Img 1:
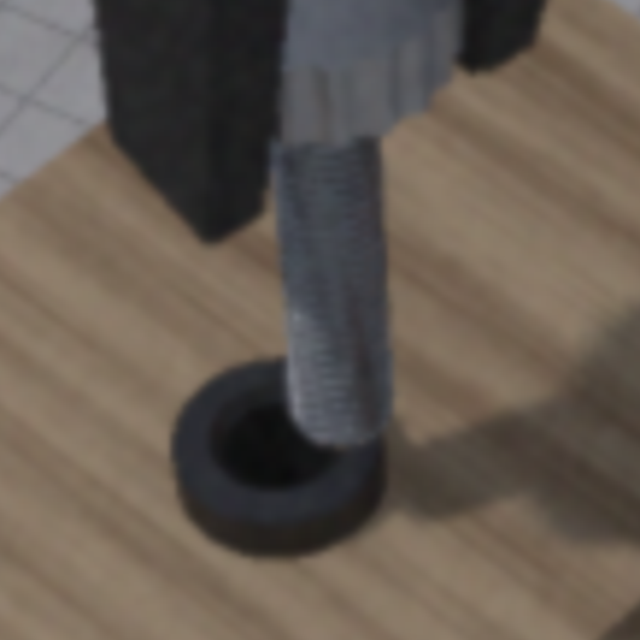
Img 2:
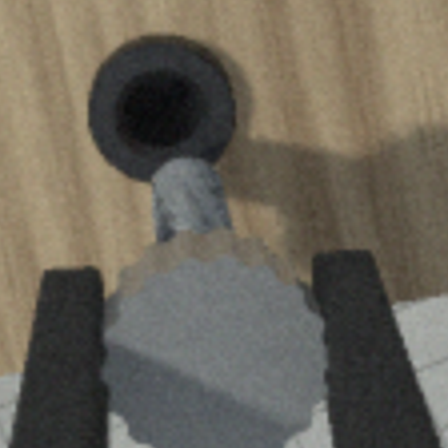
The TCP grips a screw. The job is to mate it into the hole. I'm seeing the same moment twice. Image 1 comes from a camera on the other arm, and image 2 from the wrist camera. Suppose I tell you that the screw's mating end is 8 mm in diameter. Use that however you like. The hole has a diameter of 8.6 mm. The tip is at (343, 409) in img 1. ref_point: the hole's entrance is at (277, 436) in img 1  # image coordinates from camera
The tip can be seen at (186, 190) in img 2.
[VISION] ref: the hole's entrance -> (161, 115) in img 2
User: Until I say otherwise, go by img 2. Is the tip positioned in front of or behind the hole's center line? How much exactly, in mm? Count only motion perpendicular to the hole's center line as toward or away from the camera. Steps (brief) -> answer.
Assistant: Img 2: tip at (186, 190), hole at (161, 115)
Img 1: tip at (343, 409), hole at (277, 436)
Let g be the gap along the axis, d the offset away from img 2's camera, and s the offset to the right in img 2
s ≈ 2.2 mm
In img 2 it looks 8.2 mm out along the axis: 0.28 g + 0.96 d - 0.02 s = 8.2
In img 1 it looks 1.5 mm out along the axis: 0.63 g - 0.66 d + 0.41 s = 1.5
Solving: g = 7.6 mm, d = 6.4 mm
Answer: 6.4 mm behind
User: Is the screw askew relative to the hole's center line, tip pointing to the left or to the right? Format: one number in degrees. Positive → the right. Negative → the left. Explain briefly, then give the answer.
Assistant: Tip at (186, 190)
30 mm back along its center line: (204, 295)
If it were straight, that would be at (195, 295)
The difference has a component of 8.7 px to the right
At about 10.96 px/mm, that's 8.7 / 10.96 = 0.8 mm
Its tail end leans asin(0.8 / 30) = 2° that way, so its tip points to the left
Answer: -2
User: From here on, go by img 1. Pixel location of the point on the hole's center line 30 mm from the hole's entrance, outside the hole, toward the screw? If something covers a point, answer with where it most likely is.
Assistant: (244, 174)
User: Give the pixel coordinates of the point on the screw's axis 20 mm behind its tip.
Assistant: (331, 229)
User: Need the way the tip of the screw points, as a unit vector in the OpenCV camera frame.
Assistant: [-0.07, 0.58, 0.81]
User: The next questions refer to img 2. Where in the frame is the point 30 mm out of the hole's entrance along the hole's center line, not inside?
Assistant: (165, 203)
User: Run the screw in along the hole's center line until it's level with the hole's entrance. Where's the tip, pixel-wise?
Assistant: (184, 168)
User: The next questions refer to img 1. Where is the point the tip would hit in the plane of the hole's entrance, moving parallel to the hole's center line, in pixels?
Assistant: (349, 471)
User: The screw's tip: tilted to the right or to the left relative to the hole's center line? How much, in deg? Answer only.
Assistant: 1° left
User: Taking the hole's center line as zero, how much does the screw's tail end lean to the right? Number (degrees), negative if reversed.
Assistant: 1
